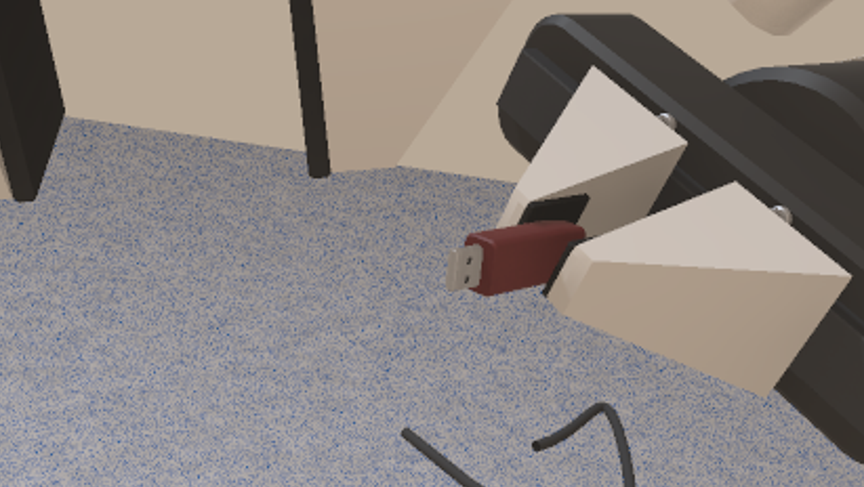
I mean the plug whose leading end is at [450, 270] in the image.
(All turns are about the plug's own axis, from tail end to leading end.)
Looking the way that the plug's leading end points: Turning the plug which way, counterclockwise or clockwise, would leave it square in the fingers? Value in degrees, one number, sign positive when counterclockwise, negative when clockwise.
+23
